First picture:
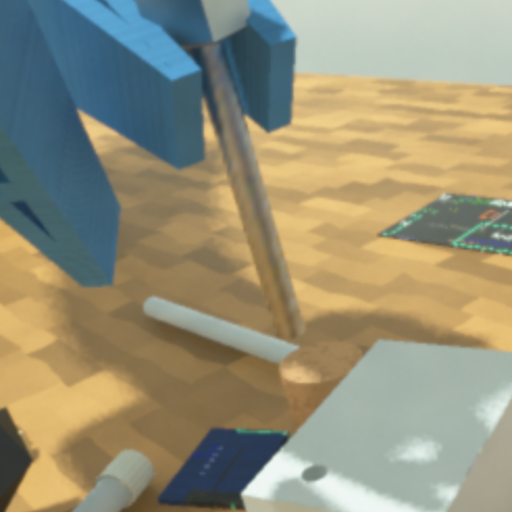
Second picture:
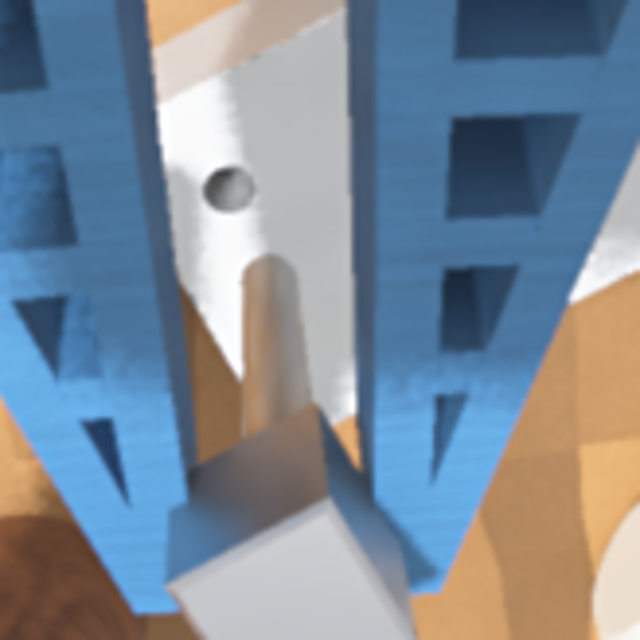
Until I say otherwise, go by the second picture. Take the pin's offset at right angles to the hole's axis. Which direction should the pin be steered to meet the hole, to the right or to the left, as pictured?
It should be steered to the left.

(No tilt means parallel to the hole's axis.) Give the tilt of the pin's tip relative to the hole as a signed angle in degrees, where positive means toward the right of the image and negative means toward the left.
+4°

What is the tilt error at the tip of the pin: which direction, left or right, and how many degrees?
Right, 4°

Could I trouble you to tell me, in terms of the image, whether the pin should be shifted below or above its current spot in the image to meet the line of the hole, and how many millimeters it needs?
Above, 1 mm

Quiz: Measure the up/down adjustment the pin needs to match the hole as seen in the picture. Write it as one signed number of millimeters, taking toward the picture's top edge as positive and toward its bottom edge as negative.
+1 mm

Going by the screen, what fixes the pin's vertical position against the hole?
Bring it higher
